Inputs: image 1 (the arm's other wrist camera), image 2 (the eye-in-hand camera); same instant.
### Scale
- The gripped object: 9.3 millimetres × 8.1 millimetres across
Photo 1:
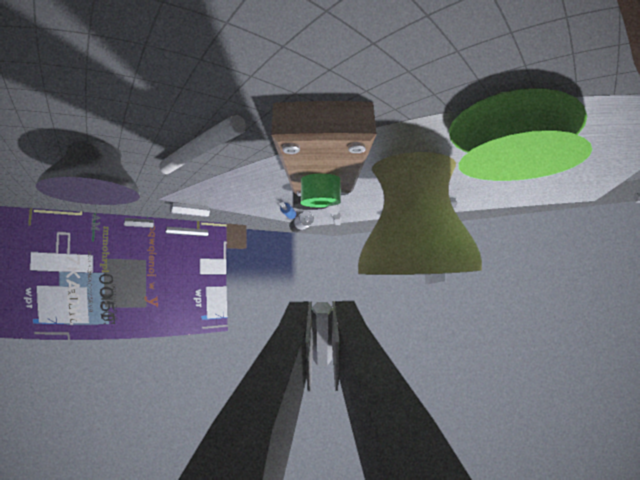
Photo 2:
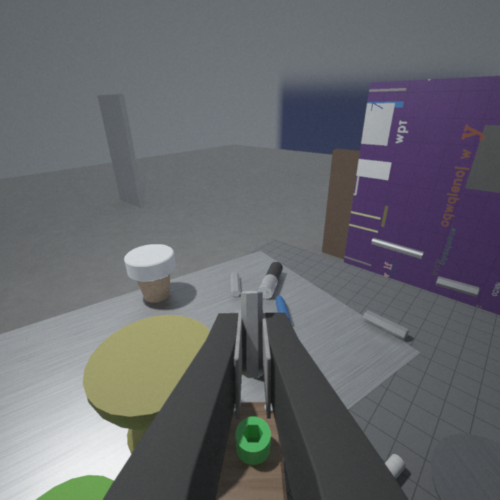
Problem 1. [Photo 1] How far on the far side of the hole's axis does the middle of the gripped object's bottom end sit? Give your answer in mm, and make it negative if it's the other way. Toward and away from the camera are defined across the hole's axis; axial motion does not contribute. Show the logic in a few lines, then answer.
Photo 1: tip at (322, 307), hole at (321, 202)
Photo 2: tip at (252, 375), hole at (253, 433)
Let g be the gap along the axis, d the offset away from photo 1's camera, and s the offset to the right in photo 1
s ≈ -0.1 mm
In photo 1 it looks 42.5 mm out along the axis: 0.98 g + 0.22 d = 42.5
In photo 2 it looks 20.5 mm out along the axis: 0.52 g + 0.86 d = 20.5
Solving: g = 44.0 mm, d = -2.8 mm
=> -2.8
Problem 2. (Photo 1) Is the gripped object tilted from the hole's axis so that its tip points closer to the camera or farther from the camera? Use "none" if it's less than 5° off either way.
closer
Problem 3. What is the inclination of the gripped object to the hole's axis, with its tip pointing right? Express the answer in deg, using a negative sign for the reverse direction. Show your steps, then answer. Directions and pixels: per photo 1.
Tip at (322, 307)
30 mm back along its center line: (322, 354)
If it were straight, that would be at (322, 375)
The difference has a component of 0.4 px left
At about 2.22 px/mm, that's 0.4 / 2.22 = 0.2 mm
Its tail end leans asin(0.2 / 30) = 0° that way
=> 0
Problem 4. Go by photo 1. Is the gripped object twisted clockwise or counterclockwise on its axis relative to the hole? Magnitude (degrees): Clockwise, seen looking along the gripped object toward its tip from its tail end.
0°
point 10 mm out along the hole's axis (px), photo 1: (321, 225)
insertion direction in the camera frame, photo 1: [-0.01, -1.00, 0.09]
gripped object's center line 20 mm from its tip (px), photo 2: (252, 325)
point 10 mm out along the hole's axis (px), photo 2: (252, 420)
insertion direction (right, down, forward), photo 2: [0.01, 0.89, 0.45]
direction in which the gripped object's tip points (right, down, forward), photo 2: [0.01, 1.00, -0.09]
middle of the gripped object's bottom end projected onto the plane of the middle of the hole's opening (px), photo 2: (253, 439)
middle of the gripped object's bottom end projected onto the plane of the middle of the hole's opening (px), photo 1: (320, 201)
